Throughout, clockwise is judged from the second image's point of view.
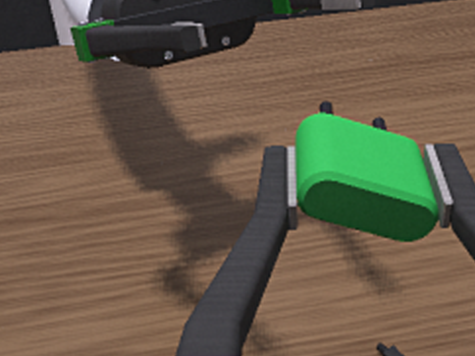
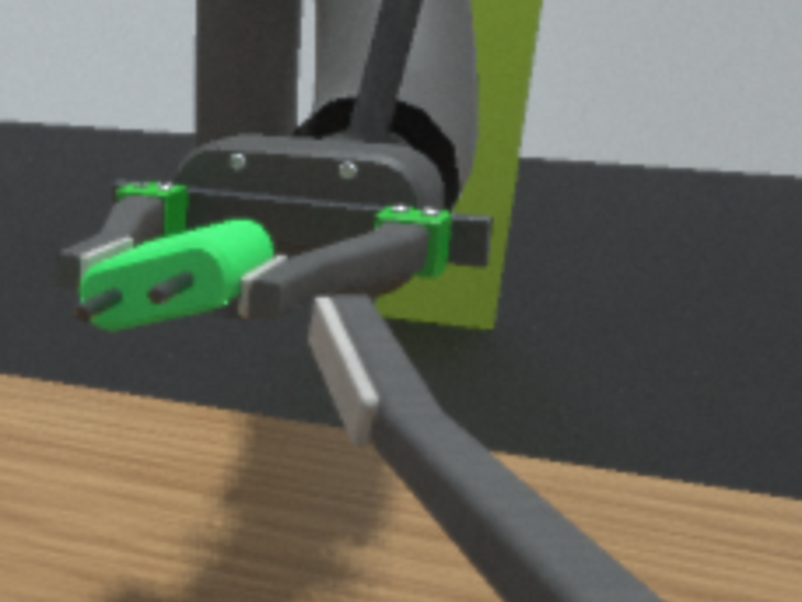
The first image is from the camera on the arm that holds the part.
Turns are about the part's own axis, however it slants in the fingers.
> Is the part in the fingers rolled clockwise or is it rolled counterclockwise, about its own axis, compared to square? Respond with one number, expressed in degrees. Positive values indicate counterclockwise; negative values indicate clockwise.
20.4
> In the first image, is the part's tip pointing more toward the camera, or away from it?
Away
